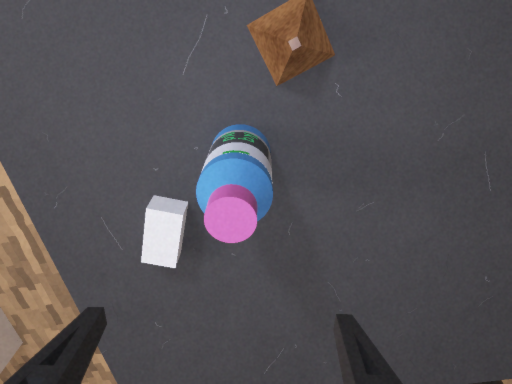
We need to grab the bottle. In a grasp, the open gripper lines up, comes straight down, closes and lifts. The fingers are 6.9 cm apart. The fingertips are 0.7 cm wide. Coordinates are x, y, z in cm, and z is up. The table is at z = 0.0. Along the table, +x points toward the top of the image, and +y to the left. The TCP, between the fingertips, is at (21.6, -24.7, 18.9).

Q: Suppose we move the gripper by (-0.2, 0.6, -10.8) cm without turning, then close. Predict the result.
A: It slips out of the fingers as they lift.
